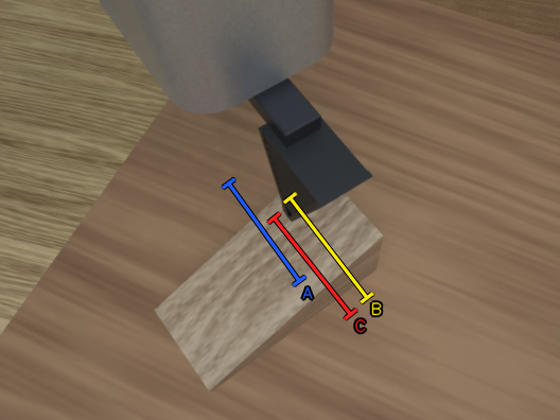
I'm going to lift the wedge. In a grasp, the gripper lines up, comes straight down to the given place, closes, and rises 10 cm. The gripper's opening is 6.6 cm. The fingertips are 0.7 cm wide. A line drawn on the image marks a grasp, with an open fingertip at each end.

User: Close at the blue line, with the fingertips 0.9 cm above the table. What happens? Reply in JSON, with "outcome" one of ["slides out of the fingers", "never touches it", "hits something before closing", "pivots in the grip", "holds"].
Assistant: {"outcome": "hits something before closing"}
